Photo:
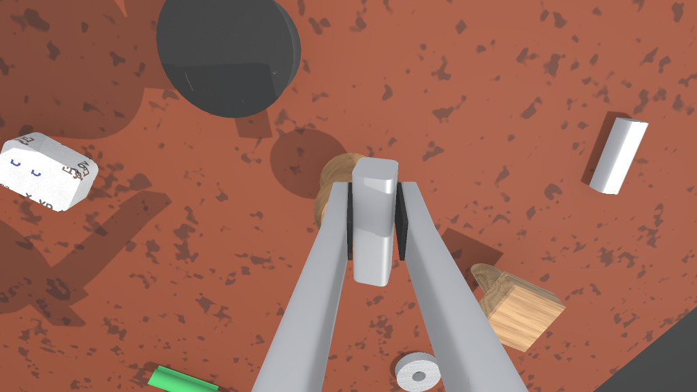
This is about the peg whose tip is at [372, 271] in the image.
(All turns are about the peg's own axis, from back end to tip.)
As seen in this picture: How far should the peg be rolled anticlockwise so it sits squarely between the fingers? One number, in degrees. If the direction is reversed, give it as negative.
14
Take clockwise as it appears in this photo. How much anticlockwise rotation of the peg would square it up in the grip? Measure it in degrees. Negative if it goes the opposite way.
14
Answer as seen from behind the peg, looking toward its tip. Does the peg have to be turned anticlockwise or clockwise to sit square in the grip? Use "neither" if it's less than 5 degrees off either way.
Anticlockwise
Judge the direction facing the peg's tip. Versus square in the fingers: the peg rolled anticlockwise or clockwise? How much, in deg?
14 degrees anticlockwise
